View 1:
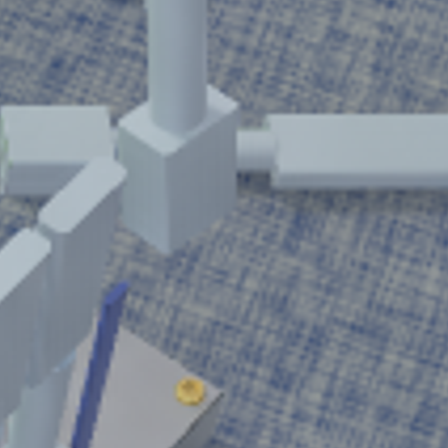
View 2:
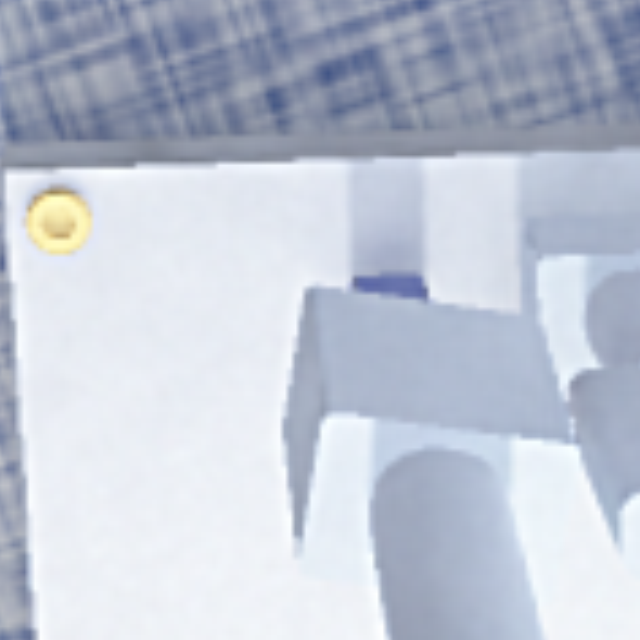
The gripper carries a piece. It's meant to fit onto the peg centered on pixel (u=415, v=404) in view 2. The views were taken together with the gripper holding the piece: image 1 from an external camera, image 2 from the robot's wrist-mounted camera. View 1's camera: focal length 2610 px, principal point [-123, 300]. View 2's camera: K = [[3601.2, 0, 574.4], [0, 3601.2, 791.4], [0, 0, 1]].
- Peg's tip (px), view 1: [116, 292]
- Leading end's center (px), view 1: [179, 214]
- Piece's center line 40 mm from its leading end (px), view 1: [177, 47]
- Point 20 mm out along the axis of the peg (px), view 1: [131, 226]
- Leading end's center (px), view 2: [411, 376]
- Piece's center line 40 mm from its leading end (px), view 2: [458, 607]
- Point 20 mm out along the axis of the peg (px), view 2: [426, 456]
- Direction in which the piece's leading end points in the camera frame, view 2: [-0.12, -0.47, 0.87]
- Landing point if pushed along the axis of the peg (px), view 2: [396, 308]
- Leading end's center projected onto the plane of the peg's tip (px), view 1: [154, 311]
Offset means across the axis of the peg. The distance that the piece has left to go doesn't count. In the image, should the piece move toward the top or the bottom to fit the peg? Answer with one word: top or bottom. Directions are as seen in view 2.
bottom
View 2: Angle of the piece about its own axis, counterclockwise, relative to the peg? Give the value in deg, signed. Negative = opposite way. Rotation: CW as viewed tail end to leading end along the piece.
-11
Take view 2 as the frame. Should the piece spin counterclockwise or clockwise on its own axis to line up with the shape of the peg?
Counterclockwise
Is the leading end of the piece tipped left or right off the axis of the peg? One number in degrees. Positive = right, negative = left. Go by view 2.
-2
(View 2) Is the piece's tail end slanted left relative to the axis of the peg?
No
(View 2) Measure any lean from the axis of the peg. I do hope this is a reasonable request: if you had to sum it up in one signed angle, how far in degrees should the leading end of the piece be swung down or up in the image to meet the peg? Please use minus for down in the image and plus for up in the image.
-11°
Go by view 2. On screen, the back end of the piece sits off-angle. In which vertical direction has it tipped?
Down
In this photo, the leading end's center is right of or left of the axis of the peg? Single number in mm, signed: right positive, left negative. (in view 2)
-1
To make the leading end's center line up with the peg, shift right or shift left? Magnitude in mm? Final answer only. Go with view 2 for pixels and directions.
Right, 1 mm
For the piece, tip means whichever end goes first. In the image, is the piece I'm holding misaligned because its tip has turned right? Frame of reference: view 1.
Yes
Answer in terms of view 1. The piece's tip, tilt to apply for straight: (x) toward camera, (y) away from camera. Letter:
y
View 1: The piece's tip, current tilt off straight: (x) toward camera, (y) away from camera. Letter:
x
